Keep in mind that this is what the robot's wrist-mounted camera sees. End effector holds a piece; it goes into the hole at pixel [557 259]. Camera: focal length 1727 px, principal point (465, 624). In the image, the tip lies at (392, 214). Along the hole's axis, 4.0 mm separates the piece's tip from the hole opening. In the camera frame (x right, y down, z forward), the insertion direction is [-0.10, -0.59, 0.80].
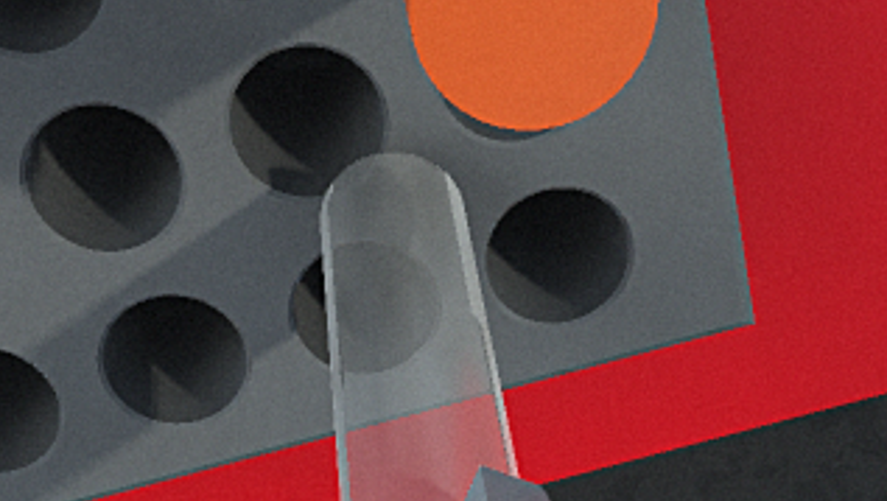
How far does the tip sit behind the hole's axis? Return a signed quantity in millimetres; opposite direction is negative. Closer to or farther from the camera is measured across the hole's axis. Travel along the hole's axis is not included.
-11

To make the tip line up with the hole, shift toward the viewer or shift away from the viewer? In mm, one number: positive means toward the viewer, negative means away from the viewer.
-11

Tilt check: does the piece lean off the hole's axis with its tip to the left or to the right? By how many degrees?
Right, 1 degree

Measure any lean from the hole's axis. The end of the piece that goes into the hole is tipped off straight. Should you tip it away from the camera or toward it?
away

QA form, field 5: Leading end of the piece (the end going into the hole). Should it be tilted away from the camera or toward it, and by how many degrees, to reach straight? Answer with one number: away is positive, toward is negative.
4°
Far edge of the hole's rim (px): (572, 322)
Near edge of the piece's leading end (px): (374, 156)
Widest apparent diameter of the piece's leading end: 129 px
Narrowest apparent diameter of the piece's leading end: 117 px
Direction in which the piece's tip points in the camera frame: [-0.10, -0.66, 0.75]
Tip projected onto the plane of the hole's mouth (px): (389, 196)
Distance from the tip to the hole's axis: 17 mm
